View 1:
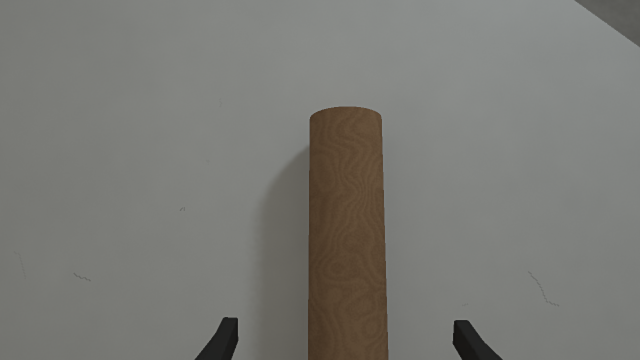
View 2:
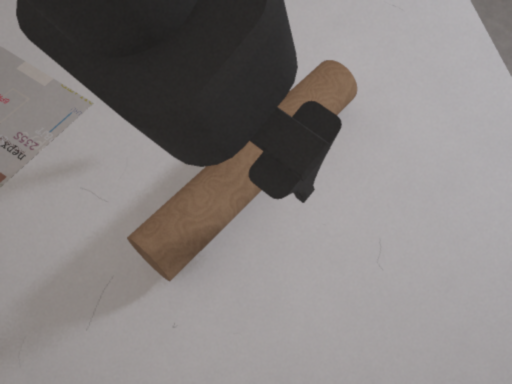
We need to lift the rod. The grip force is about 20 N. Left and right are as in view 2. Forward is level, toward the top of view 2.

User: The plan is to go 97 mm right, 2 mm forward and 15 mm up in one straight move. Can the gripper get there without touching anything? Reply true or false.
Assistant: true
